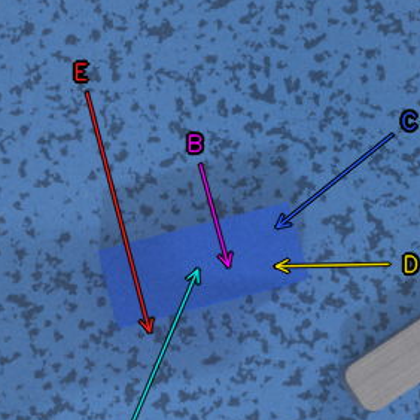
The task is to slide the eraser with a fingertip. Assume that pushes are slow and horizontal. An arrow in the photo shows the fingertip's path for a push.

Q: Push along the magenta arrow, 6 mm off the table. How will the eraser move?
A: It slides, and turns clockwise by about 25° (seen from above).
